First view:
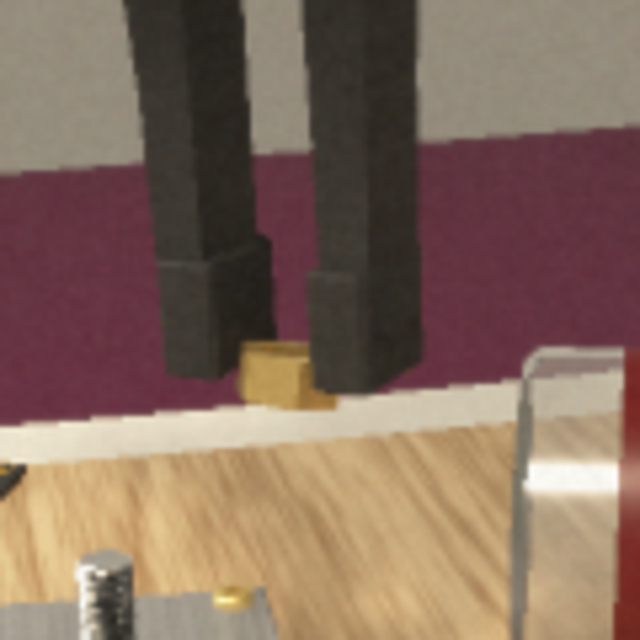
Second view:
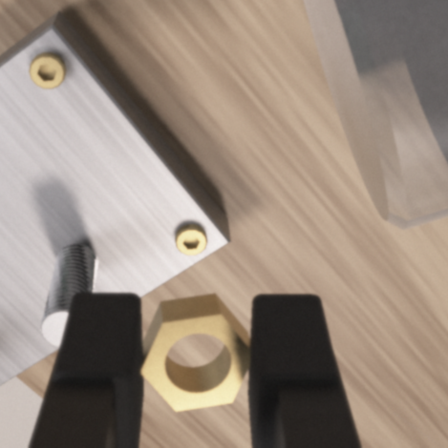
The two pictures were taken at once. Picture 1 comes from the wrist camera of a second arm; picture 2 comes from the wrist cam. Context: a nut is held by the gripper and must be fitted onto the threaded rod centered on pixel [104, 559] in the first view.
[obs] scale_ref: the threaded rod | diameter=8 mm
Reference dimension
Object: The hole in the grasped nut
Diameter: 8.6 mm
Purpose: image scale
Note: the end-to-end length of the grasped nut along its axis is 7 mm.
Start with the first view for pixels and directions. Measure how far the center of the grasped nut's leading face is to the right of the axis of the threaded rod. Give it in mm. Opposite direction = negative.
25.6
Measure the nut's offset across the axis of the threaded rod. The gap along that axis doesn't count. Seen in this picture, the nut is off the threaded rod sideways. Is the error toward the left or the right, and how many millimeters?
Toward the right, 25.6 mm
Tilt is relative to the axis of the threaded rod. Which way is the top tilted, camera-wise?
Away from the camera.
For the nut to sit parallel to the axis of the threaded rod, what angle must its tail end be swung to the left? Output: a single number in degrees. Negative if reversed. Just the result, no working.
8
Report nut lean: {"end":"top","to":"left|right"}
{"end":"top","to":"right"}
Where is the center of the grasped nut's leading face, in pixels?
[287, 400]
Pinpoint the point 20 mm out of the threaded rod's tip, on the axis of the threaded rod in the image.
[97, 422]
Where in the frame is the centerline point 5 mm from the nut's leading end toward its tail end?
[291, 364]
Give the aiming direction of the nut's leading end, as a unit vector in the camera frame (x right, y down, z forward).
[-0.09, 0.99, 0.10]
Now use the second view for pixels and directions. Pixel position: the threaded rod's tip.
[63, 329]
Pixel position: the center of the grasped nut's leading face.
[193, 338]
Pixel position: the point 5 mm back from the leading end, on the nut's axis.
[197, 356]
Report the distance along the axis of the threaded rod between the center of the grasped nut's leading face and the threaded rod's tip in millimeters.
21.7 mm
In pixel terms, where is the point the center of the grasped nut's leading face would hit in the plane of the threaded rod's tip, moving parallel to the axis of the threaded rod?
[190, 255]
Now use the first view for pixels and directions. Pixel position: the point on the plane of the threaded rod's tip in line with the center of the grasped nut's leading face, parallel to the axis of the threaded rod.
[290, 549]
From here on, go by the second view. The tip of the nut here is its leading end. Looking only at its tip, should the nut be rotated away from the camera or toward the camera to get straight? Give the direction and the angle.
Toward the camera, 10°
